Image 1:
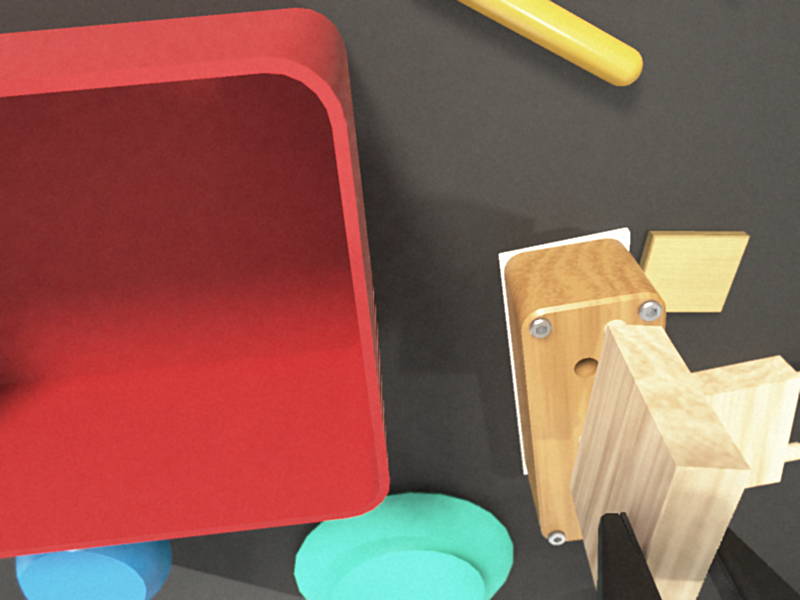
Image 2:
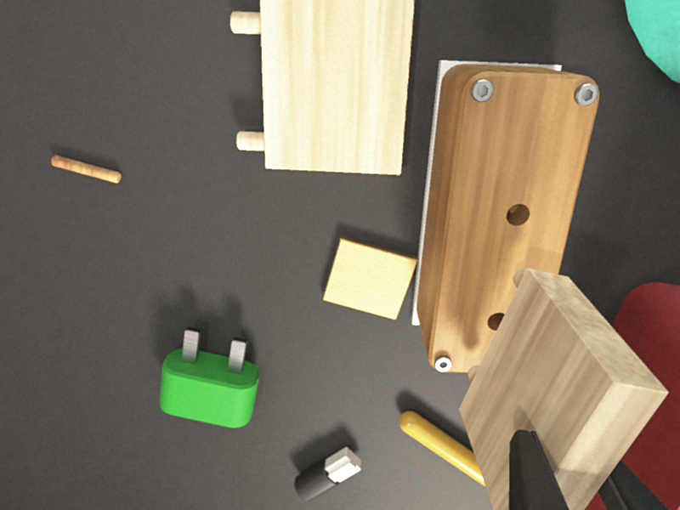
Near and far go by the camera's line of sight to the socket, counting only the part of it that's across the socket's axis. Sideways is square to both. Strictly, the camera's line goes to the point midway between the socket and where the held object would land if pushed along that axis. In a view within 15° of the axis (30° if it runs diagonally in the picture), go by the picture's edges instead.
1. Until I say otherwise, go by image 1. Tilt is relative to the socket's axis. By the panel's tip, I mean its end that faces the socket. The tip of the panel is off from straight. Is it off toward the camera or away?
away
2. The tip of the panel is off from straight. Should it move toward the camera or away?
toward
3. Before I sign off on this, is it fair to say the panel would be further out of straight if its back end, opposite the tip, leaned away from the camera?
No
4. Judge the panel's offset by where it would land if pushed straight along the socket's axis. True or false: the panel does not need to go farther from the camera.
False
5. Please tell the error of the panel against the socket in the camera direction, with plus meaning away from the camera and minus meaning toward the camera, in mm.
-17.5 mm
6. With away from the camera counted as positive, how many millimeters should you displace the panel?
17.5 mm
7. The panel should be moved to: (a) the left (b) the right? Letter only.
a
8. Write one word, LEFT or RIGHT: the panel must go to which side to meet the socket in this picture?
LEFT
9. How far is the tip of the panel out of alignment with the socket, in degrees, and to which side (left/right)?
2 degrees, right
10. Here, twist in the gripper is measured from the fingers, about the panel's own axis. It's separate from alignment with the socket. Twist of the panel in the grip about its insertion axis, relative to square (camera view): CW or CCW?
CW
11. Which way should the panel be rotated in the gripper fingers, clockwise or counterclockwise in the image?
Counterclockwise
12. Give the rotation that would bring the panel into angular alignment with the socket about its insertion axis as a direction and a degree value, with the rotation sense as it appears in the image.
anticlockwise 12 deg
